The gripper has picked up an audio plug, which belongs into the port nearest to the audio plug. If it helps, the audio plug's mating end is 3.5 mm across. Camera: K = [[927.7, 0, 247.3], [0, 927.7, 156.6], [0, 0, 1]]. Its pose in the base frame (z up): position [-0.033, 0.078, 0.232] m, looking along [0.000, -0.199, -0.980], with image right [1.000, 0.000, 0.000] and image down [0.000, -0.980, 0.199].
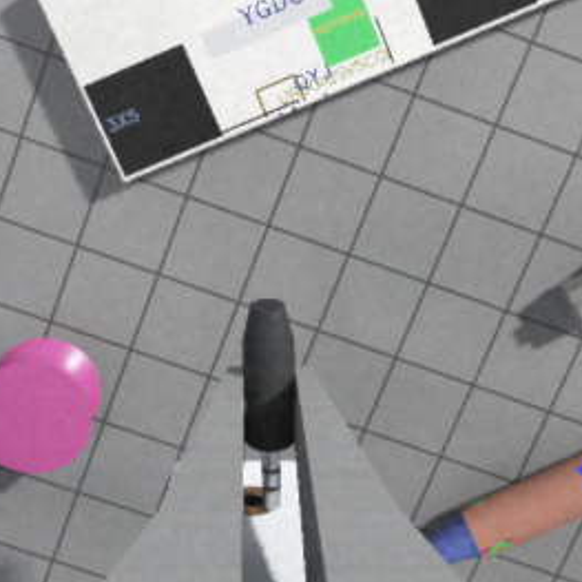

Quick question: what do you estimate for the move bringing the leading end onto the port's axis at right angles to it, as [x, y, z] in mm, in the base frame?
[-3.6, 0.0, -2.3]
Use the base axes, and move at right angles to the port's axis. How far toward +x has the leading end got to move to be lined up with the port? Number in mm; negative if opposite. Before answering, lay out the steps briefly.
Move to the right ≈ -3.7 mm, along [1.00, 0.00, 0.02]
Move away from the viewer ≈ 2.3 mm, along [0.02, 0.00, -1.00]
x: -3.7 × 1.0 + 2.3 × 0.02 = -3.7 mm
=> -3.7
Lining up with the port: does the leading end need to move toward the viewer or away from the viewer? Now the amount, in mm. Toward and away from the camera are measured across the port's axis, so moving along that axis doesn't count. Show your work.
Leading end at [271, 506], port at [252, 500]
Gap along the axis ≈ 0.2 mm
Pushed straight in, it lands at [271, 507]
Its miss has a component of 6.9 px toward the viewer
Scale that way ≈ 3.03 px/mm
Offset = 6.9 / 3.03 = 2.3 mm
=> Away, 2.3 mm
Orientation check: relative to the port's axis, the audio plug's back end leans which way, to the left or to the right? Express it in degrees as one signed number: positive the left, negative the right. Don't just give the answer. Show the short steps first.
Leading end at [271, 506]
30 mm back along its center line: [268, 357]
If it were straight, that would be at [272, 355]
The difference has a component of 4.1 px to the left
At about 5.6 px/mm, that's 4.1 / 5.6 = 0.7 mm
Its back end leans asin(0.7 / 30) = 1° that way, so its leading end points to the right
=> 1
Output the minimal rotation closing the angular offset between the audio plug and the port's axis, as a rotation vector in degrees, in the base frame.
[-2, 0, -1]
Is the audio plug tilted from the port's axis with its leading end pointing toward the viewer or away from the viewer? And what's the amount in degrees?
Away, 2°
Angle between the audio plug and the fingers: 88°
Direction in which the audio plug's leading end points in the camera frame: [0.03, 0.97, 0.23]
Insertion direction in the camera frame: [0.00, 0.98, 0.20]
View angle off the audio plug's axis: 56°
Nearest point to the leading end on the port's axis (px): [252, 499]
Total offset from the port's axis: 4.3 mm
